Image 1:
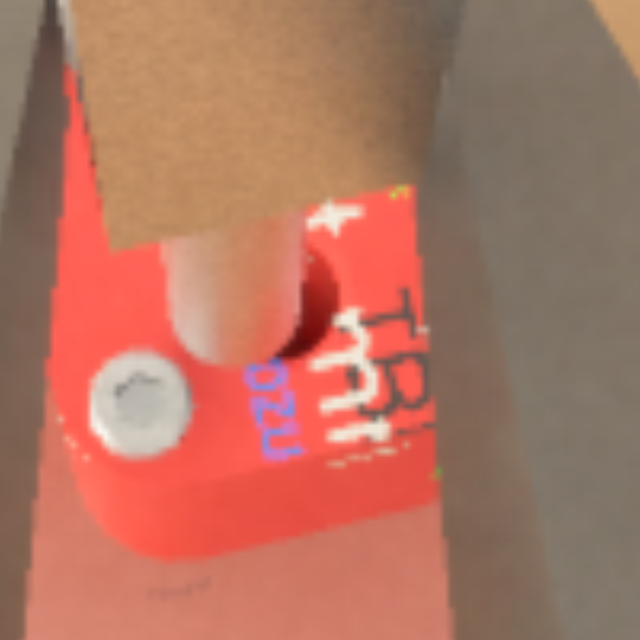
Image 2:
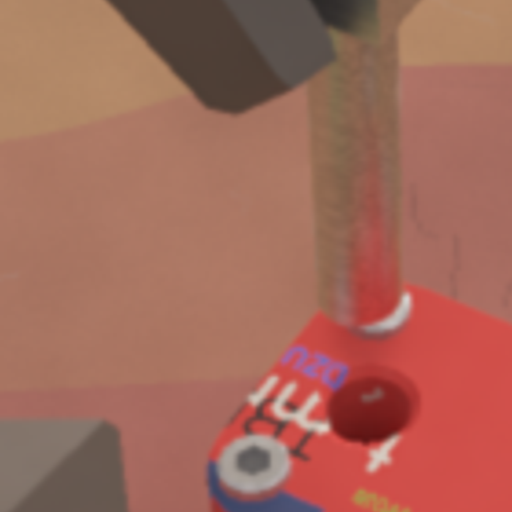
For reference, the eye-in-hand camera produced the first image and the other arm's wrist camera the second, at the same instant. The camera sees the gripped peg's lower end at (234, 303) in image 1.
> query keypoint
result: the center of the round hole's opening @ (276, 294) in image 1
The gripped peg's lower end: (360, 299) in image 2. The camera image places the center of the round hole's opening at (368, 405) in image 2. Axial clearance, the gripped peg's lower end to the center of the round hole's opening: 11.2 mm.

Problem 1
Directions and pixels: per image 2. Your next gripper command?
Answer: Shift the gripped peg 4.4 mm closer to the camera. Then guide it straight in.

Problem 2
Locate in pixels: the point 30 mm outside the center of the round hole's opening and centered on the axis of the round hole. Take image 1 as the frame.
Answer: (283, 158)

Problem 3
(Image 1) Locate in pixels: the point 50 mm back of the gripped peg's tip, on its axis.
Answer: (233, 27)

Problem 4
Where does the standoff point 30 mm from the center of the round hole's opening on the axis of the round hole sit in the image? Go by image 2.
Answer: (361, 204)

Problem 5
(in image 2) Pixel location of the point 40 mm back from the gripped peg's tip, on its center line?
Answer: (350, 4)

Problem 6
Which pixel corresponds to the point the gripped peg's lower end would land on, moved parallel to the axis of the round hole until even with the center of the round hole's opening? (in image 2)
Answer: (362, 370)

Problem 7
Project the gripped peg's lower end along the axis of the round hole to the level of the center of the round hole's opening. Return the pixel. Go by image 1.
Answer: (234, 346)
